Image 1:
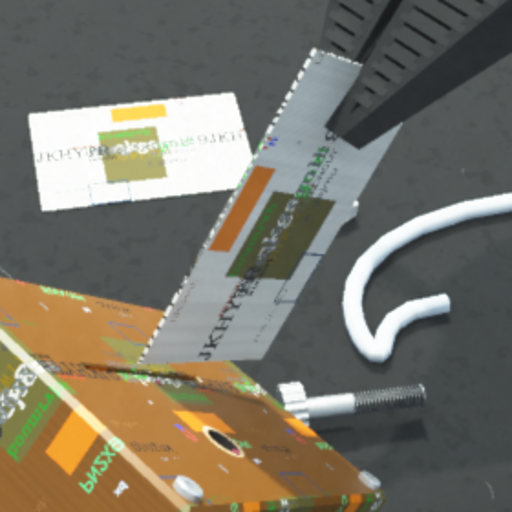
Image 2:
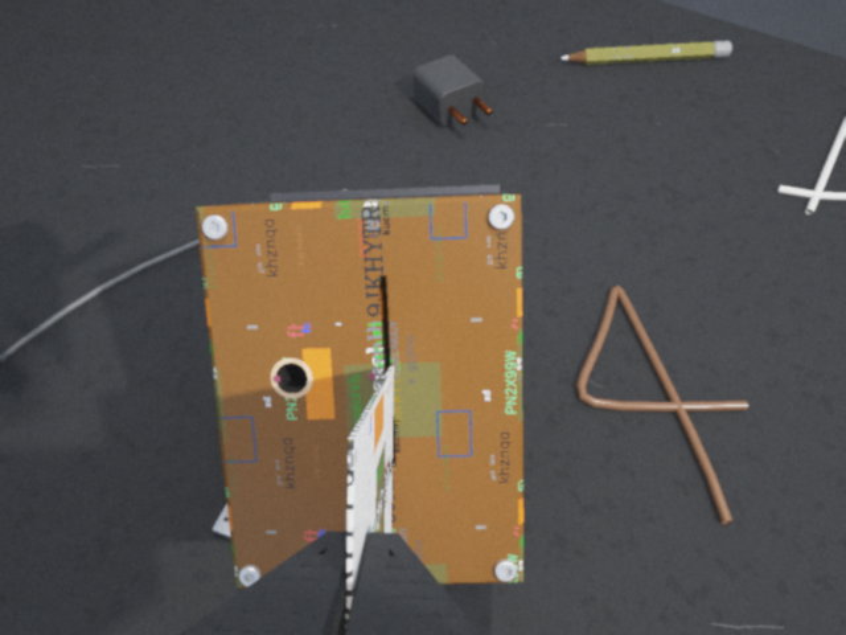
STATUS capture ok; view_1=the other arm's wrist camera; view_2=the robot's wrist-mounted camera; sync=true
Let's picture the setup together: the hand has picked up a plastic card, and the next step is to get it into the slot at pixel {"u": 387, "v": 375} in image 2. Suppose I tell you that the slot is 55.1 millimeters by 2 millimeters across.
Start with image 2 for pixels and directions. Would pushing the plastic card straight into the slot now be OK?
No. Tilt the plastic card's back end 9° away from the camera, pivoting on its tip. Twist it 3° counterclockwise, as seen from its back end. Shift the plastic card 5.9 mm left and 22.9 mm towards the camera. Then guide it straight in.
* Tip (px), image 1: (203, 361)
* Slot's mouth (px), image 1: (146, 373)
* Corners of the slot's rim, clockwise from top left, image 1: (81, 363), (196, 376), (201, 381), (87, 368)
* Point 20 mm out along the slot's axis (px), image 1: (192, 306)
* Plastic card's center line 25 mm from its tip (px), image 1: (250, 281)
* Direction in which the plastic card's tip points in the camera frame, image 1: [-0.48, 0.83, 0.30]
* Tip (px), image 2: (390, 463)
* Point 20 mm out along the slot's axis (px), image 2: (380, 398)
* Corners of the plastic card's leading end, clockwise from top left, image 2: (390, 371), (393, 371), (390, 554), (387, 554)
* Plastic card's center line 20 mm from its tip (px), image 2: (385, 485)
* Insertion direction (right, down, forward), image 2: [0.02, -0.20, 0.98]
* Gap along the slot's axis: 5.4 mm
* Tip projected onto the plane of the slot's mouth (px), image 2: (391, 455)
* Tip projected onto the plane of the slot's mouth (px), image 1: (192, 377)
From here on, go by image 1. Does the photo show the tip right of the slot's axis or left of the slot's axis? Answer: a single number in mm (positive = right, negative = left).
10.1
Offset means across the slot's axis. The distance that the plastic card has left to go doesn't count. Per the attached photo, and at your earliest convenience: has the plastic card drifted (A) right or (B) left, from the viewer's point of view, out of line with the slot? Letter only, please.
A
